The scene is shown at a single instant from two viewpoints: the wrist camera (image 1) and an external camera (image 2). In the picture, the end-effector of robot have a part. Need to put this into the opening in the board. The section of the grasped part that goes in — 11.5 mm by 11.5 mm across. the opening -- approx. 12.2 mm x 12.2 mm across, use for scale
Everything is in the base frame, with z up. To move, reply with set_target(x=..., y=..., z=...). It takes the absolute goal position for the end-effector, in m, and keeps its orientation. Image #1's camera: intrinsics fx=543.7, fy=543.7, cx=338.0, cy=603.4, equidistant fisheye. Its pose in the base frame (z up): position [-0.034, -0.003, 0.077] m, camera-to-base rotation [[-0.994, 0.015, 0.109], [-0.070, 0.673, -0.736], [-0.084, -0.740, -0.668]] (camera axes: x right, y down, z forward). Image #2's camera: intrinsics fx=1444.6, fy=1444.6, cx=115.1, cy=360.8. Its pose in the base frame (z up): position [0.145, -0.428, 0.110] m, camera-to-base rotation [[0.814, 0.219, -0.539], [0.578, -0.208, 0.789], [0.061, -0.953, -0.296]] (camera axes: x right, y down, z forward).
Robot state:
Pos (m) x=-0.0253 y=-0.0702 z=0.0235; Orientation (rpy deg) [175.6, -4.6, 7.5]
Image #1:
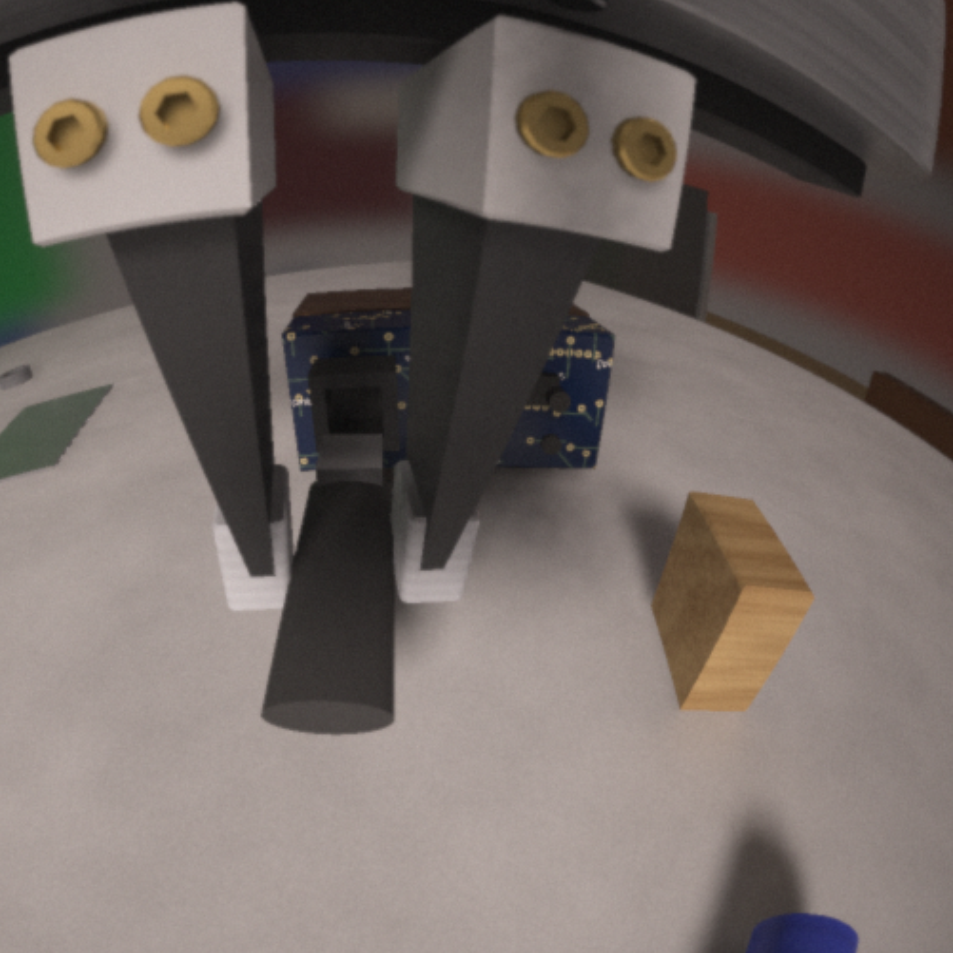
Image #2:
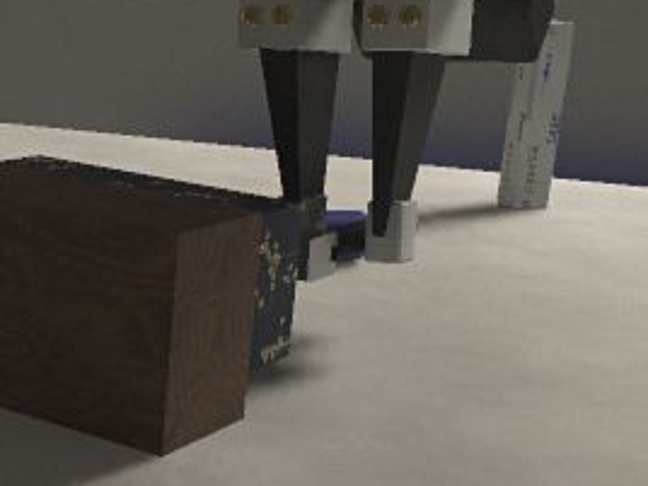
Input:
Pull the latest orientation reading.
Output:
[175.6, -4.6, 7.5]
